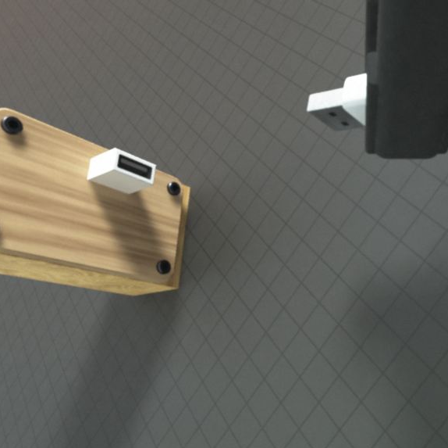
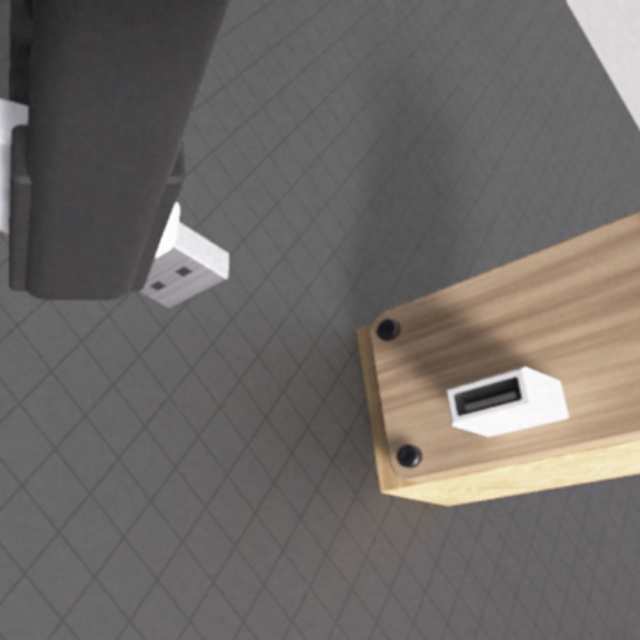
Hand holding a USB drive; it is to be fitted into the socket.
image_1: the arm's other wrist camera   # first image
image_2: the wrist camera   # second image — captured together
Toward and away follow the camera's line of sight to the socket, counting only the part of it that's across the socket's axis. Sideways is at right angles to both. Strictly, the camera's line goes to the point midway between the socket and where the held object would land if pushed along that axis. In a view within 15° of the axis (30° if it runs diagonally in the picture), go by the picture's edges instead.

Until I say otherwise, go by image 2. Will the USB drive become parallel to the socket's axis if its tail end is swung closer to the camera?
Yes

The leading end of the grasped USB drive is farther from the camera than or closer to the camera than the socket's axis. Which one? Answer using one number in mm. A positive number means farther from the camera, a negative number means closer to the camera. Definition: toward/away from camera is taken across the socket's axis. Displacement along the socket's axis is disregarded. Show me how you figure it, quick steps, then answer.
Image 2: tip at (198, 282), socket at (486, 396)
Image 1: tip at (322, 113), socket at (135, 167)
Let g be the gap along the axis, d the offset away from image 2's camera, and s the offset downward in image 2
s ≈ -2.0 mm
In image 2 it looks 41.3 mm out along the axis: 0.48 g + 0.88 d + 0.01 s = 41.3
In image 1 it looks 4.8 mm across the axis (down is positive): 0.98 d - 0.21 s = 4.8
Solving: g = 77.9 mm, d = 4.5 mm
Final answer: 4.5

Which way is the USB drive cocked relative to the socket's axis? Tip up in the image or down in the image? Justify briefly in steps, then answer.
Tip at (198, 282)
30 mm back along its center line: (41, 188)
If it were straight, that would be at (37, 224)
The difference has a component of 35.4 px up in the image
At about 7.76 px/mm, that's 35.4 / 7.76 = 4.6 mm
Its tail end leans asin(4.6 / 30) = 9° that way, so its tip points down in the image
Final answer: Down

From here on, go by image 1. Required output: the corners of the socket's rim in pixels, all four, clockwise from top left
(119, 153), (152, 167), (150, 180), (116, 167)

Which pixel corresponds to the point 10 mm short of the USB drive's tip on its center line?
(354, 108)

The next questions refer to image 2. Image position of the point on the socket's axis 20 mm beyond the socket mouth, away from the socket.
(430, 377)

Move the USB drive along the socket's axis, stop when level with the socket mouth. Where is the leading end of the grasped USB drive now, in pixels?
(470, 380)

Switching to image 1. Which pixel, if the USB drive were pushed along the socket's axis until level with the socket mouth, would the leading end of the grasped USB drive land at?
(139, 181)
